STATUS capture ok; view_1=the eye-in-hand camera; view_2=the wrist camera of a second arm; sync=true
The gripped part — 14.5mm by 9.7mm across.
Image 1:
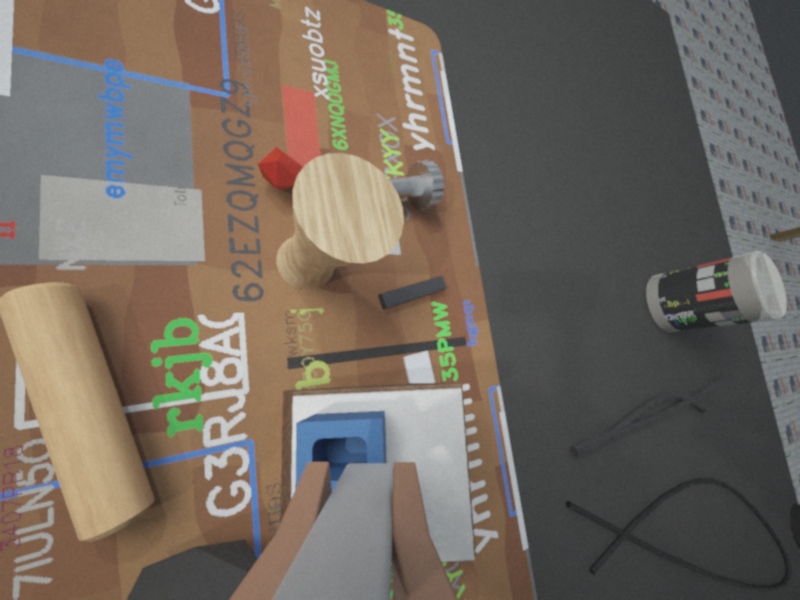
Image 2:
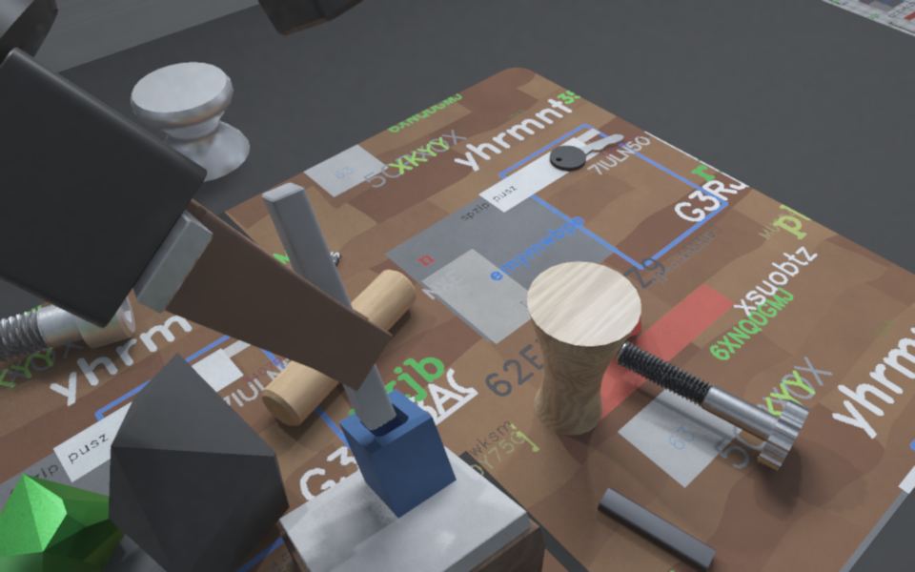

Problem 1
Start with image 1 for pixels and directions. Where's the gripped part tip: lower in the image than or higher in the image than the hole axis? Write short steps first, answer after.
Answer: Leading end at (369, 480), hole at (339, 458)
Gap along the axis ≈ 8.9 mm
Pushed straight in, it lands at (371, 472)
Its miss has a component of 13.6 px down in the image
Scale that way ≈ 3.31 px/mm
Offset = 13.6 / 3.31 = 4.1 mm
Final answer: Lower
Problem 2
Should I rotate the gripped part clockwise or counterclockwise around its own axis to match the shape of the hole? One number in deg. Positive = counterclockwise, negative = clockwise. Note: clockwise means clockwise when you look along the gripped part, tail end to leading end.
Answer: 3
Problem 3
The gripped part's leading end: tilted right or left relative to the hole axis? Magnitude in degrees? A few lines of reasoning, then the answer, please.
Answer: Leading end at (369, 480)
50 mm back along its center line: (346, 570)
If it were straight, that would be at (346, 570)
The difference has a component of 0.0 px left
At about 6.2 px/mm, that's 0.0 / 6.2 = 0.0 mm
Its tail end leans asin(0.0 / 50) = 0° that way
Final answer: 0°
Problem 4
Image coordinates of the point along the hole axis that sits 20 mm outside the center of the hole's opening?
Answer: (327, 475)
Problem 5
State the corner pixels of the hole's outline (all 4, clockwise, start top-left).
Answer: (312, 438), (366, 436), (367, 479), (311, 482)
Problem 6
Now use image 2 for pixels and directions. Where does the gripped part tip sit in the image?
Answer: (376, 416)
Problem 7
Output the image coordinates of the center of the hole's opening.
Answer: (384, 419)
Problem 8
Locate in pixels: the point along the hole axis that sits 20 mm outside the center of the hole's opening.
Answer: (363, 370)
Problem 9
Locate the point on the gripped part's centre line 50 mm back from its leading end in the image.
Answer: (319, 279)
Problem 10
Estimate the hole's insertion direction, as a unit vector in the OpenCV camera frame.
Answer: [0.29, 0.88, 0.38]
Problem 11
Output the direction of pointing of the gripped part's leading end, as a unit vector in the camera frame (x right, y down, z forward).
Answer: [0.29, 0.88, 0.38]
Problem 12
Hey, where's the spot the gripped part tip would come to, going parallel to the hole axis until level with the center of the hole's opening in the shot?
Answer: (385, 437)
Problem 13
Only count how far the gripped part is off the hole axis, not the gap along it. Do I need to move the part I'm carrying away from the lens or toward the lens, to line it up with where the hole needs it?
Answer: I need to move it away from the lens.
